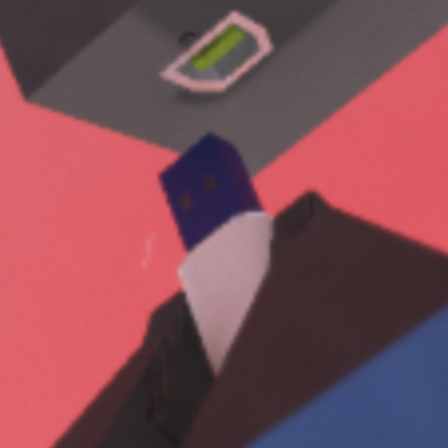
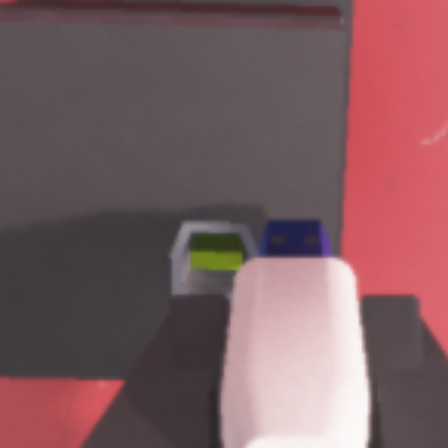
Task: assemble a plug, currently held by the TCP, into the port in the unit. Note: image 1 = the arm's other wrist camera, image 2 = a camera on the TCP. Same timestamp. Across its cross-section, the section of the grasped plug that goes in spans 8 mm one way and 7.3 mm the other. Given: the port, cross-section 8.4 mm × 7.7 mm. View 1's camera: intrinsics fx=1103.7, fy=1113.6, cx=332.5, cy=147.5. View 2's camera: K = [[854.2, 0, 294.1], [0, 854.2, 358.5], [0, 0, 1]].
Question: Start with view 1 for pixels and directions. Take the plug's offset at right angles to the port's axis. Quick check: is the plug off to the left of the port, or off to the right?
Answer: It's off to the left.
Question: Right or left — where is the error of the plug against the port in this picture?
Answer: Left
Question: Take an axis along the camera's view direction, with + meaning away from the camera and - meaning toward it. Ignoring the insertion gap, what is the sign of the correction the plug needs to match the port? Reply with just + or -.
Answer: -
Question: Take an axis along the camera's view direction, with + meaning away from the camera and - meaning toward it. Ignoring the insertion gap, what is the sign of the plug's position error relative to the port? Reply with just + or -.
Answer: +
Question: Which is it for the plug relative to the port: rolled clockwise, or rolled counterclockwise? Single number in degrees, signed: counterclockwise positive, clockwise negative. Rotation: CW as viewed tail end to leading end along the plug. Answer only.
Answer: +1
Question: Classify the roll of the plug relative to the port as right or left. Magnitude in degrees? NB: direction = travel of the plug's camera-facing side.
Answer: left, 1°
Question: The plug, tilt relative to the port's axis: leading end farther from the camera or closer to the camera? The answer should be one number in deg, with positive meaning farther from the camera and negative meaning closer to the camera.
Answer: +8
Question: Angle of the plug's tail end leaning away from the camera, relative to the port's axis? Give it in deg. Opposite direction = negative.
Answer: -8
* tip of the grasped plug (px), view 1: (203, 162)
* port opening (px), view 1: (222, 56)
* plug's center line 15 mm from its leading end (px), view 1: (247, 271)
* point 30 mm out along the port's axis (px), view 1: (349, 290)
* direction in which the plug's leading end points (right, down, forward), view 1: [-0.37, -0.75, 0.55]
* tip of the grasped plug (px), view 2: (294, 247)
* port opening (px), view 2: (215, 263)
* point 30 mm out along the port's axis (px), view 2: (186, 371)
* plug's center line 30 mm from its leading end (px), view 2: (294, 409)
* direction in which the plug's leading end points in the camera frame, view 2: [0.00, -0.56, 0.83]
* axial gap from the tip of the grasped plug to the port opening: 6.3 mm
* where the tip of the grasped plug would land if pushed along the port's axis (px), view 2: (294, 231)
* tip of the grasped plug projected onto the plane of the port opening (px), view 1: (181, 117)
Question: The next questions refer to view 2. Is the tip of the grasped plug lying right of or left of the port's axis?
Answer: right
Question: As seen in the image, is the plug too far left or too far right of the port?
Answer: Too far right
